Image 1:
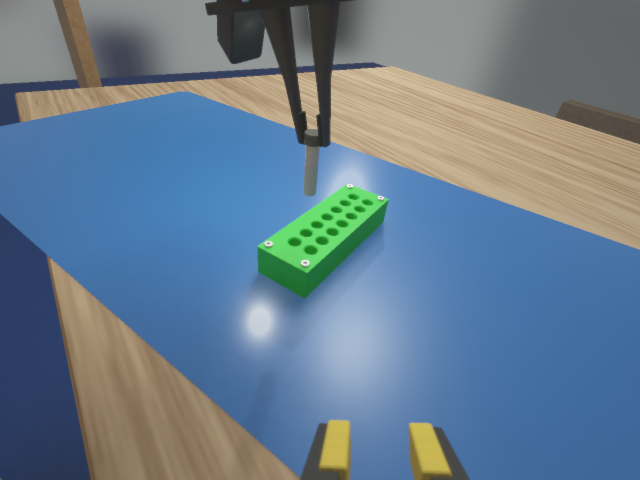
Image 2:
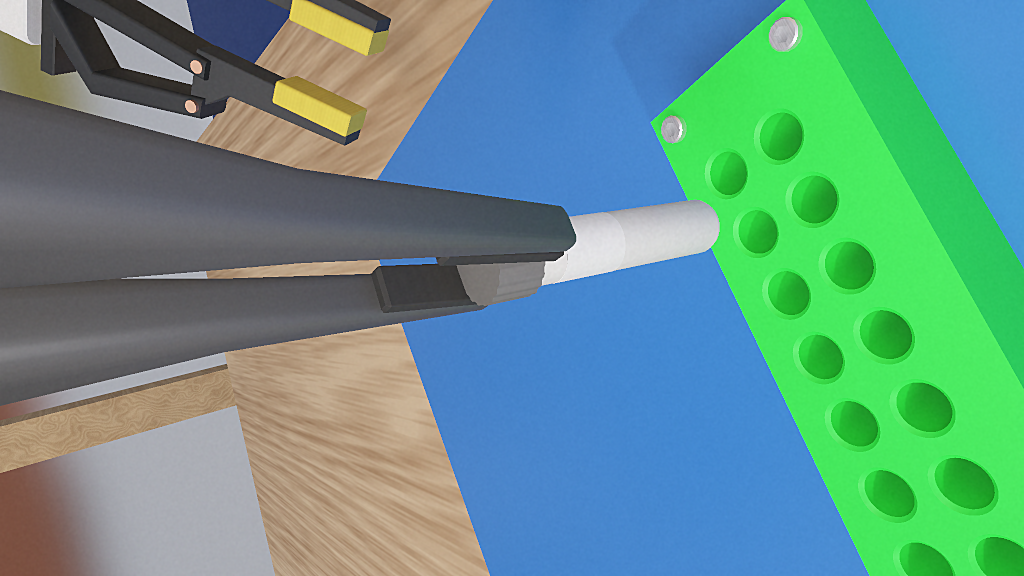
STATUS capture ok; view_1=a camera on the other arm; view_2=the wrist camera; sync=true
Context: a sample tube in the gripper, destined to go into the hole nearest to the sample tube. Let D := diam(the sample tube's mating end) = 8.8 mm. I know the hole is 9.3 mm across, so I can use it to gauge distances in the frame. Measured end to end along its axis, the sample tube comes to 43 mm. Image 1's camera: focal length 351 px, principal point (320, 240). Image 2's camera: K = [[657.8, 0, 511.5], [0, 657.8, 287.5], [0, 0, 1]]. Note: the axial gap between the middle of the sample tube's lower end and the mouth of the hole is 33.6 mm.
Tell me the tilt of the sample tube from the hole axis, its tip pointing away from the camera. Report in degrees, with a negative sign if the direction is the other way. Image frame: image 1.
2
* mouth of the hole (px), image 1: (306, 232)
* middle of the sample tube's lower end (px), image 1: (309, 193)
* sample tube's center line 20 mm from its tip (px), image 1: (311, 167)
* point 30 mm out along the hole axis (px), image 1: (309, 197)
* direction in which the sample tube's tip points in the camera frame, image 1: [-0.07, 0.77, 0.63]
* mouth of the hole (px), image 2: (811, 200)
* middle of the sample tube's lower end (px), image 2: (699, 225)
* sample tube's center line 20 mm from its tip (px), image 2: (610, 241)
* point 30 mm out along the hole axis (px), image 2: (714, 221)
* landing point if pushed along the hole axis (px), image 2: (810, 200)
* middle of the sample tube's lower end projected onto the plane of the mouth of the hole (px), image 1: (306, 232)
